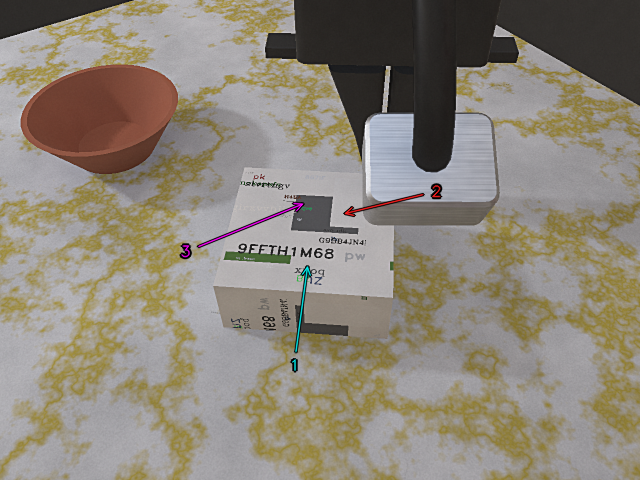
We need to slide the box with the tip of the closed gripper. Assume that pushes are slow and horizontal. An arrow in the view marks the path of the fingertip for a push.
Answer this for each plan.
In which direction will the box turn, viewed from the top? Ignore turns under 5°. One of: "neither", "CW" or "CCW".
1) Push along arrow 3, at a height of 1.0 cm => CW
